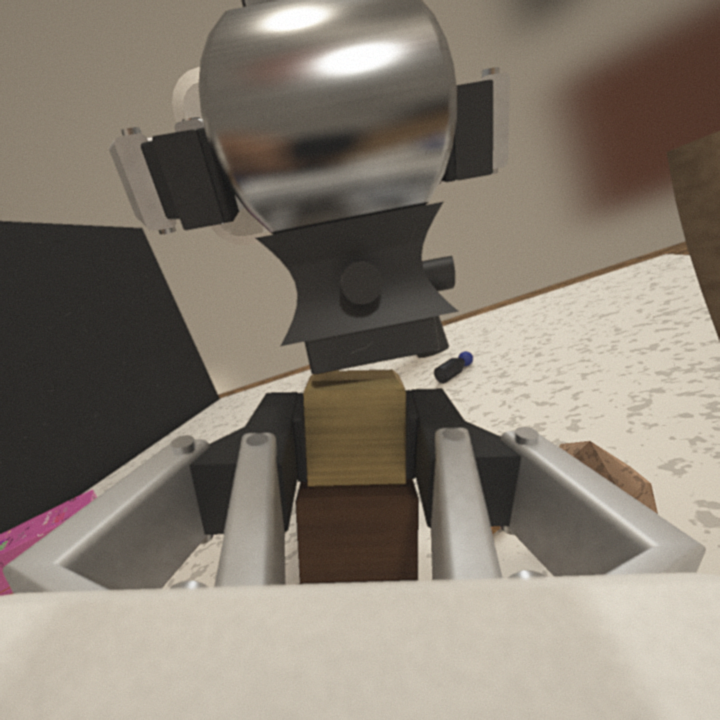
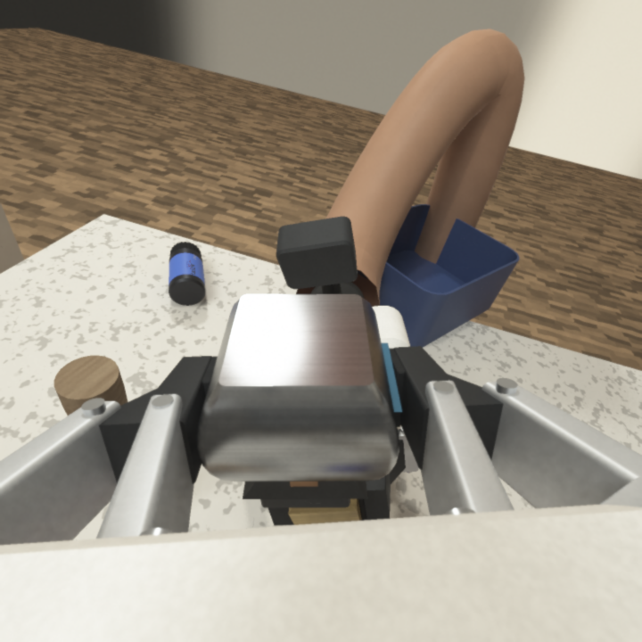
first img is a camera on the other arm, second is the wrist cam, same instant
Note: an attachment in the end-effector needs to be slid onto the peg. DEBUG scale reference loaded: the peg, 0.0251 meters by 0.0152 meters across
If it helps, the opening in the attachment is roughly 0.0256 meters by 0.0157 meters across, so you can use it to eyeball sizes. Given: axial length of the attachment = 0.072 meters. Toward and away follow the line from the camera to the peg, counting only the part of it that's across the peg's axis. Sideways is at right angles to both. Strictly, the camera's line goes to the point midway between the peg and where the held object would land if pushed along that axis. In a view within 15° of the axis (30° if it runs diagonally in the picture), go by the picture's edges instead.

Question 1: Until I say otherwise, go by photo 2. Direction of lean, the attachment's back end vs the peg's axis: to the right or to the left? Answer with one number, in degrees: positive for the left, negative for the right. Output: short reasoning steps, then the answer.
Leading end at [306, 478]
50 mm back along its center line: [302, 390]
If it were straight, that would be at [272, 394]
The difference has a component of 28.9 px to the right
At about 3.6 px/mm, that's 28.9 / 3.6 = 8.0 mm
Its back end leans asin(8.0 / 50) = 9° that way, so its leading end points to the left
Final answer: -9
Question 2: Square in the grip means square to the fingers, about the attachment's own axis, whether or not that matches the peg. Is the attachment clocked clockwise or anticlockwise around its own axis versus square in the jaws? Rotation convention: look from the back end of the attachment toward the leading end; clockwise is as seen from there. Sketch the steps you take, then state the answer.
Across its leading end, its midline runs from [264, 479] to [348, 478]
Square in the fingers, that would run from [264, 481] to [348, 476]
So it's rolled about 3° clockwise
Final answer: Clockwise
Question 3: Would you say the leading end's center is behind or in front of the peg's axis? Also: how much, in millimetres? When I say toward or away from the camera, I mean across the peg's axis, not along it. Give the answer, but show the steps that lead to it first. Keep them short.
Photo 2: leading end at [306, 478], peg at [321, 488]
Photo 1: leading end at [372, 354], peg at [354, 374]
Let g be the gap along the axis, d the offset away from photo 2's camera, and s the offset to the right in photo 2
s ≈ -3.9 mm
In photo 2 it looks 5.2 mm out along the axis: 0.45 g + 0.89 d + 0.03 s = 5.2
In photo 1 it looks 5.1 mm out along the axis: 0.97 g - 0.21 d - 0.09 s = 5.1
Solving: g = 5.6 mm, d = 3.2 mm
Final answer: Behind, 3.2 mm
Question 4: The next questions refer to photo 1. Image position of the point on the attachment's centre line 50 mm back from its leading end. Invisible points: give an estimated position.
[333, 146]
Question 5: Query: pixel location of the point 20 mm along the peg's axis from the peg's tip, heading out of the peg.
[352, 297]
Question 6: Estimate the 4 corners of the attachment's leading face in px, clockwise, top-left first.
[315, 357], [423, 336], [441, 350], [310, 376]
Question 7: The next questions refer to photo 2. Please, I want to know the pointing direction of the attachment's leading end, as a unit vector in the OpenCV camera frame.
[0.00, 0.77, 0.64]
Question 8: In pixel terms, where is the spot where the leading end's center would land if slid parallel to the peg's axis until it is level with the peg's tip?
[309, 485]
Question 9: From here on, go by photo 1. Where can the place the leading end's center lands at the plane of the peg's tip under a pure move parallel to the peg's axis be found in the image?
[372, 375]
